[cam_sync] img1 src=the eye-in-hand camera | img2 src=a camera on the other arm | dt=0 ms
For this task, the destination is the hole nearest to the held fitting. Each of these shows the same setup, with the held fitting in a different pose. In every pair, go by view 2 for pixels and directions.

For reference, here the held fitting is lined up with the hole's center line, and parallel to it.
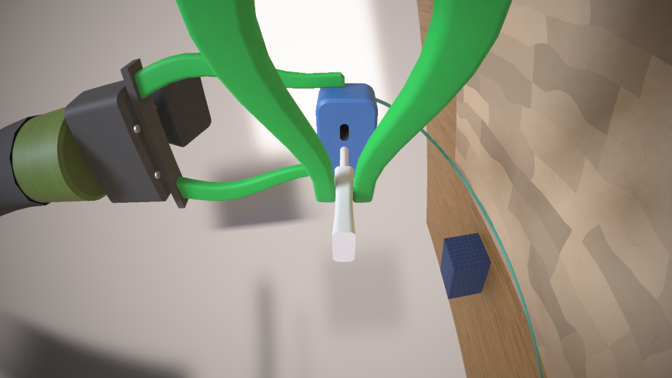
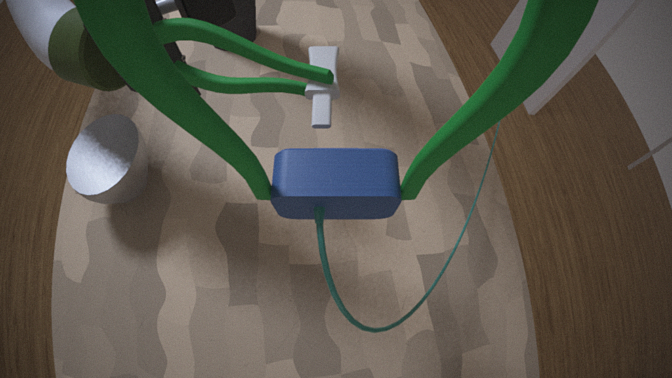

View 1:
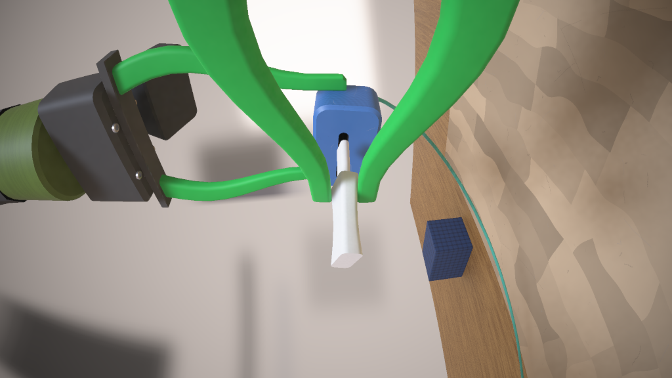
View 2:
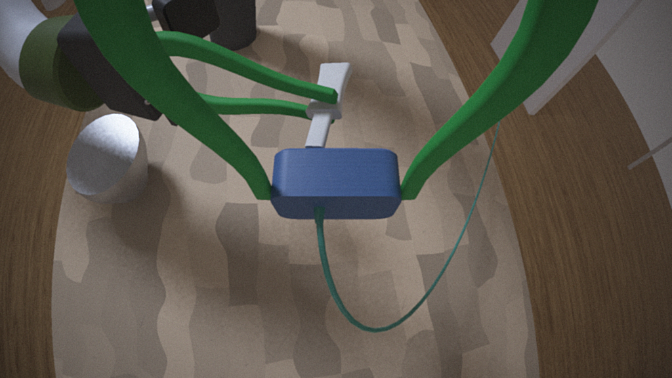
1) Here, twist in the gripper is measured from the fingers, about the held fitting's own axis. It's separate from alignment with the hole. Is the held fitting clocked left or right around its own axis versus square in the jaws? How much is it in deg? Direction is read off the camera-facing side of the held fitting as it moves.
16° left

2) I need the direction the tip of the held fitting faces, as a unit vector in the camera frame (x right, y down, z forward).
[-0.19, 0.90, -0.39]

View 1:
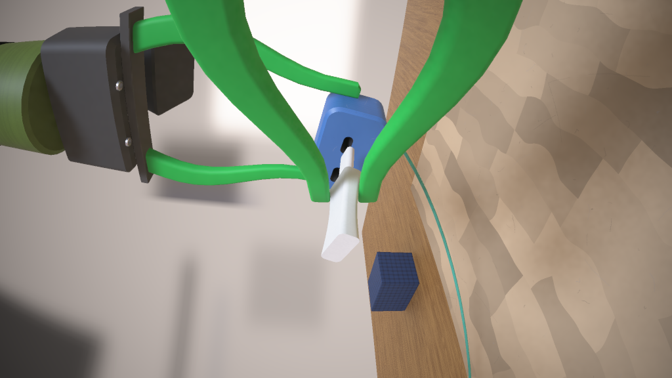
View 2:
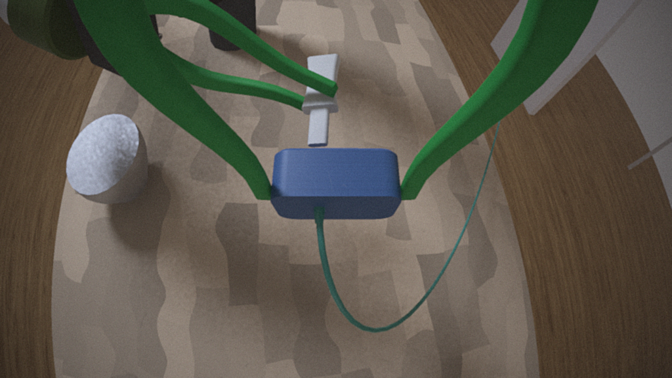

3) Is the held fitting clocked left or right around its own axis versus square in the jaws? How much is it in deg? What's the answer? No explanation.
26° left

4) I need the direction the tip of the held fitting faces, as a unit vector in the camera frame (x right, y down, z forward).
[-0.03, 0.95, -0.32]

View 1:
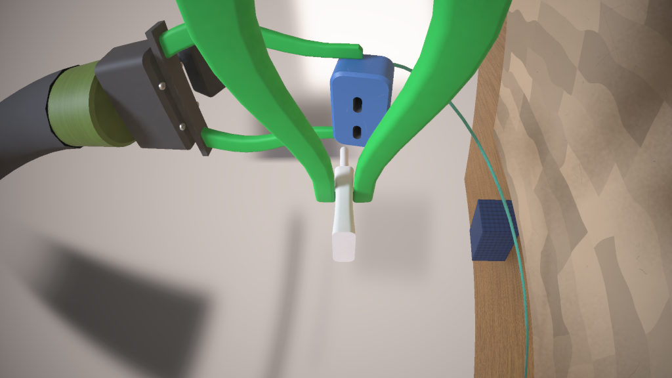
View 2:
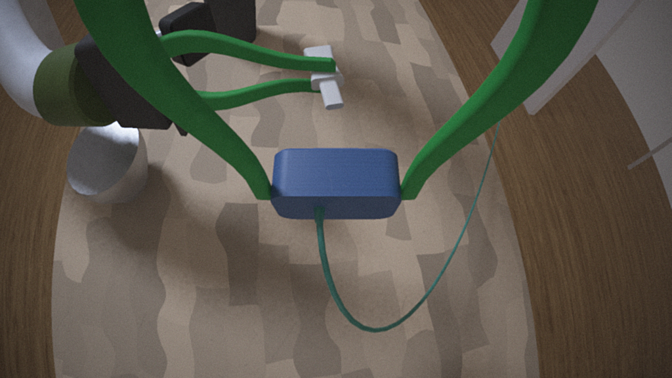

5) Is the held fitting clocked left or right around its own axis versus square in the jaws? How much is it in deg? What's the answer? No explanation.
0°

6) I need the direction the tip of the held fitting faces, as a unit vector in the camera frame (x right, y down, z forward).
[0.20, 0.83, -0.53]

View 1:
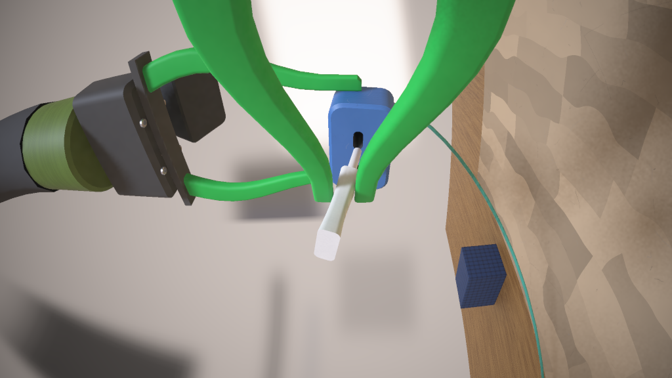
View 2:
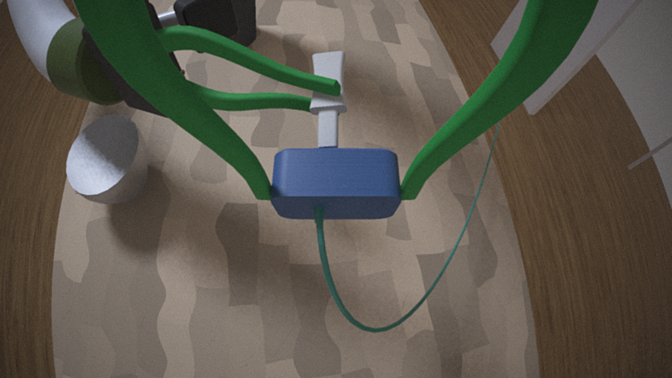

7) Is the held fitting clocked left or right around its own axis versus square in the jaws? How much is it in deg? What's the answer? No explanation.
9° left

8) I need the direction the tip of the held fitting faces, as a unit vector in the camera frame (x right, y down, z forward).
[0.00, 0.97, -0.25]
